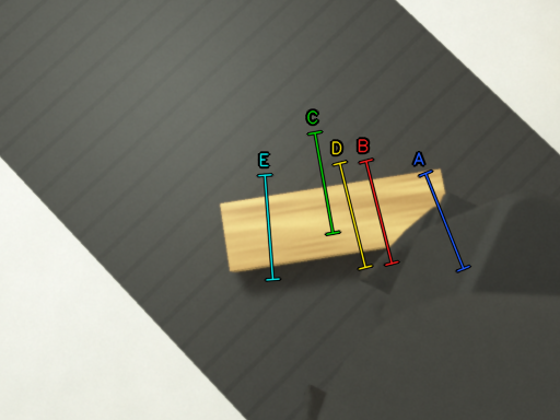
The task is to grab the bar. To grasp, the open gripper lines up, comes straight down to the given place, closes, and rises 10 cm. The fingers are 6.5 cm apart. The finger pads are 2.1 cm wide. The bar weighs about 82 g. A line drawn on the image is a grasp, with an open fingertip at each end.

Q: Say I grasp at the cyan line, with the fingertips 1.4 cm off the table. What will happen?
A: It's held firmly, and lifts cleanly.
